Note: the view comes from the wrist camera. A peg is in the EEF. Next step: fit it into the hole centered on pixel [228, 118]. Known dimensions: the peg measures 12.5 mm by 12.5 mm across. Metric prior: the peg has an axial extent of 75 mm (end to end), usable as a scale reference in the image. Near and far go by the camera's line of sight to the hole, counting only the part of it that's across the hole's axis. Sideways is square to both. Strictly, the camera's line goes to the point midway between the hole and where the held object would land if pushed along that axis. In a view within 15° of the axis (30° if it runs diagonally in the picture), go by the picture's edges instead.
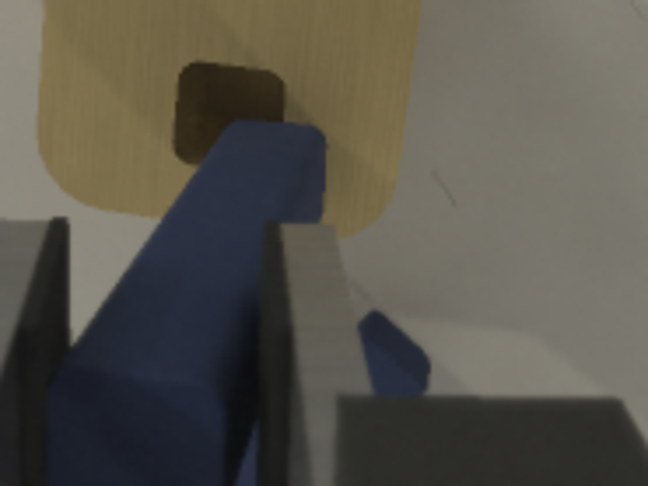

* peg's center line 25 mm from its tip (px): (242, 235)
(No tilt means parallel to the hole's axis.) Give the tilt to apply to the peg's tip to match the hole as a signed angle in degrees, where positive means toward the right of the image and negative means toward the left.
-2°
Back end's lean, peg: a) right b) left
b
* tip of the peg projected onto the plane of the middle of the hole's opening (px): (274, 170)
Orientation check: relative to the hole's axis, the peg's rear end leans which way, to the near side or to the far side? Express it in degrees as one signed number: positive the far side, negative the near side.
-2
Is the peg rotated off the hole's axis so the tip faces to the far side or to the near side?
far side
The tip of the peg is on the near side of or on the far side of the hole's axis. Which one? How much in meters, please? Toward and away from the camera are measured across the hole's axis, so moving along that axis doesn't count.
far side, 0.004 m
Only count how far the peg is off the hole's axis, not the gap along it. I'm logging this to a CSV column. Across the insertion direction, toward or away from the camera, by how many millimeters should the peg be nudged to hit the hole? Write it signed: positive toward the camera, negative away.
4
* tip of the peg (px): (273, 172)
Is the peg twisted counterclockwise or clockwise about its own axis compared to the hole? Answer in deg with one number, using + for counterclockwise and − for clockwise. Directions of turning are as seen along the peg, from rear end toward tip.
5
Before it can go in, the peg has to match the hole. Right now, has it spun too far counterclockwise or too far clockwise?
counterclockwise
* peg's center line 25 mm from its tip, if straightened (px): (244, 246)
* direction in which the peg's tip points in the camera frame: [0.17, -0.21, 0.96]
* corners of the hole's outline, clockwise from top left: (179, 58), (288, 72), (277, 177), (170, 162)
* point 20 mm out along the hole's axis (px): (200, 168)
